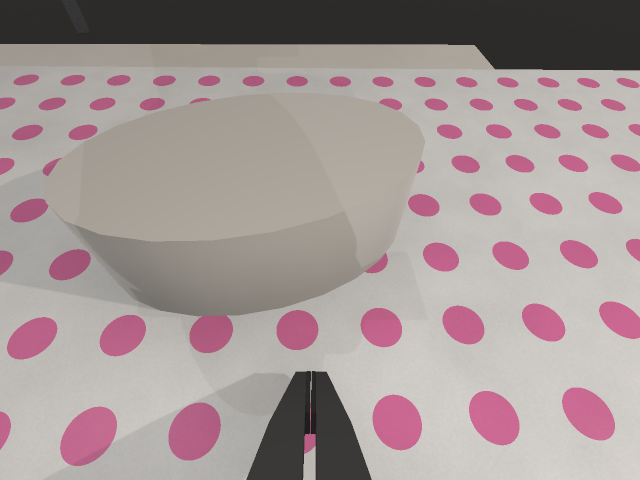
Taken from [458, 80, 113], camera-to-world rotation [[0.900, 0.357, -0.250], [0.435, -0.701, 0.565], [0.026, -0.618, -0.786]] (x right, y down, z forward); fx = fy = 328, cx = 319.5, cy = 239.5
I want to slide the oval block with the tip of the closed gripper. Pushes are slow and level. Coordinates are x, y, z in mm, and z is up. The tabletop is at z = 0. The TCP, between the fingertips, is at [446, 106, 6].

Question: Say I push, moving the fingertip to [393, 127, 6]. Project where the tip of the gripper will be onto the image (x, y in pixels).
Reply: [213, 265]

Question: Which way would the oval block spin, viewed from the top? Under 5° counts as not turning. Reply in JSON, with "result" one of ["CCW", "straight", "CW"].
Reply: {"result": "CW"}
